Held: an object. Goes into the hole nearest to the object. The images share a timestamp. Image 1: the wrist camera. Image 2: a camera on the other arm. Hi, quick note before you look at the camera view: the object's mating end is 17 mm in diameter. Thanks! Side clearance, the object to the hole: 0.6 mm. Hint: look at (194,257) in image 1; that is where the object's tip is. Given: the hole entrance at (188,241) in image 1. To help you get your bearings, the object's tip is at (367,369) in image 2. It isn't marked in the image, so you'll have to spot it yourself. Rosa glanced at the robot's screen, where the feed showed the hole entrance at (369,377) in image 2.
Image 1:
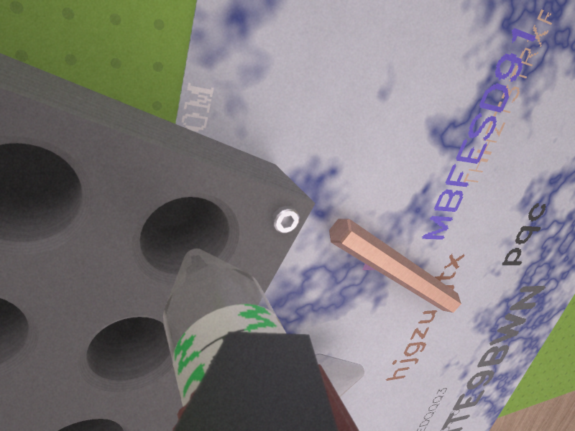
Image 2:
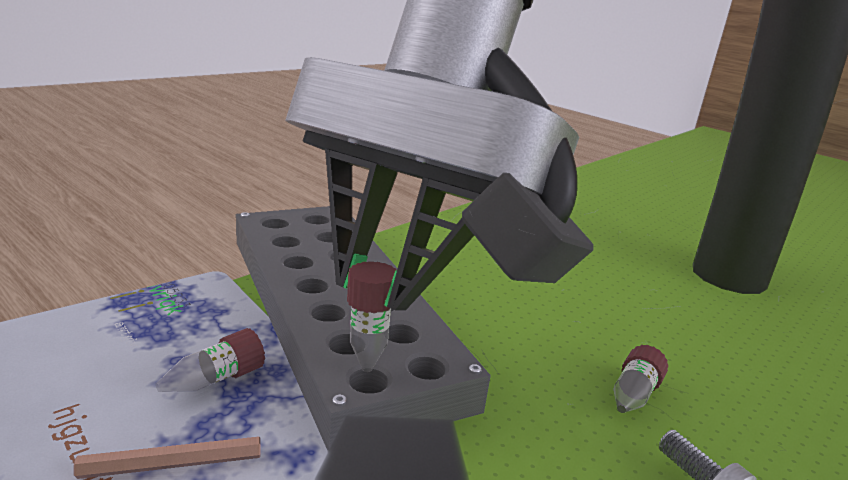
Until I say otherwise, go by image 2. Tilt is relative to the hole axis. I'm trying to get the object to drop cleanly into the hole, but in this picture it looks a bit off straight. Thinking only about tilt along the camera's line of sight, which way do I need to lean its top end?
Toward the camera
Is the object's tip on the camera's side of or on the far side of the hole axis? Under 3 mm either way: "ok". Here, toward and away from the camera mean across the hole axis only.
ok
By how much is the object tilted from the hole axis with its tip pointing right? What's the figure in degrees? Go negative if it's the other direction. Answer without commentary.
+1
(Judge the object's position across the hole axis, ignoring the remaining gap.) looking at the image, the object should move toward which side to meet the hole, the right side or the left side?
the right side
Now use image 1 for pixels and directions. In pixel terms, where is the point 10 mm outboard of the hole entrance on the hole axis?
(200,269)
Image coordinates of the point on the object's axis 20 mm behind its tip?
(222,329)
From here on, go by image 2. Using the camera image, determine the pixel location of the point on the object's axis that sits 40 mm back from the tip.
(372,291)
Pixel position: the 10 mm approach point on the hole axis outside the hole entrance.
(370,360)
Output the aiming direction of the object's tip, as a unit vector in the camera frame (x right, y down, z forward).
[-0.09, 0.92, 0.38]
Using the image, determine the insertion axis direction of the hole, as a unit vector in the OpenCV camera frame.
[-0.10, 0.91, 0.41]
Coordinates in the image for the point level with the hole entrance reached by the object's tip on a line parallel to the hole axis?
(366,377)
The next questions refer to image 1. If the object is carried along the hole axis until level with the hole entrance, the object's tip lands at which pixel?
(189,246)
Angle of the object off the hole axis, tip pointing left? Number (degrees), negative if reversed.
-2
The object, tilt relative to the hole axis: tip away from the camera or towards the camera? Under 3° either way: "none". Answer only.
none
